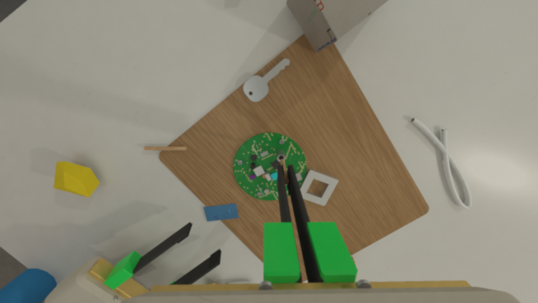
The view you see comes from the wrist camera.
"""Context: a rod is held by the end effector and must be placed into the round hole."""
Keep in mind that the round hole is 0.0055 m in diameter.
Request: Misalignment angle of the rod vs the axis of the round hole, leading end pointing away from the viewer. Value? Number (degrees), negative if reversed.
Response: -1
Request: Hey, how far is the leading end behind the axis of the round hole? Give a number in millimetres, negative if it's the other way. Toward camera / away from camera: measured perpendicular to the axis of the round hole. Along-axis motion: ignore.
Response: 0
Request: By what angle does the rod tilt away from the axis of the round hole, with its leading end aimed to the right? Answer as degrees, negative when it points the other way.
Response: +1
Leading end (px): [282, 160]
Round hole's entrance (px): [281, 158]
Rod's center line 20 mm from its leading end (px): [283, 168]
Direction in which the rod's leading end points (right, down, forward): [-0.01, -0.34, 0.94]
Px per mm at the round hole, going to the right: 0.9
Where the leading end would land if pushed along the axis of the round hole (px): [281, 158]
